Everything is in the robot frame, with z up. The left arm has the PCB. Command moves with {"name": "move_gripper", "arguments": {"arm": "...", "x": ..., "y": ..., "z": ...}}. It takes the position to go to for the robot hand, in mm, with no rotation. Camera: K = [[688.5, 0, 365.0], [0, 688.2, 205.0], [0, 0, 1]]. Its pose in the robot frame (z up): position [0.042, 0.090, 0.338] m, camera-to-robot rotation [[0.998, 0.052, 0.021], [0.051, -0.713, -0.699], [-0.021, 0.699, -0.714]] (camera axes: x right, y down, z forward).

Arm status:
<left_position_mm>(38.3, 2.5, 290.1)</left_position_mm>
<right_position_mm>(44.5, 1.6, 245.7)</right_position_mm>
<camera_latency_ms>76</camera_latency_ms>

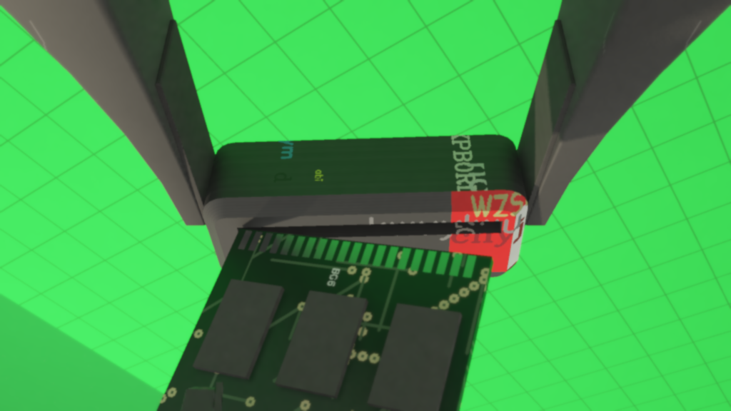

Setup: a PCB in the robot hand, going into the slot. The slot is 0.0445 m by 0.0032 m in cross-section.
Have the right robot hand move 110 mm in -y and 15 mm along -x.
{"name": "move_gripper", "arguments": {"arm": "right", "x": 29.5, "y": -108.4, "z": 245.7}}
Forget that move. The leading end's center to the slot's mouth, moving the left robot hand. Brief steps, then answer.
Now at (38.3, 2.5, 290.1)
Move by (2.0, -4.7, -7.3)
x: 38.3 + 2.0 = 40.3
y: 2.5 - 4.7 = -2.2
z: 290.1 - 7.3 = 282.8
=> {"name": "move_gripper", "arguments": {"arm": "left", "x": 40.3, "y": -2.2, "z": 282.8}}
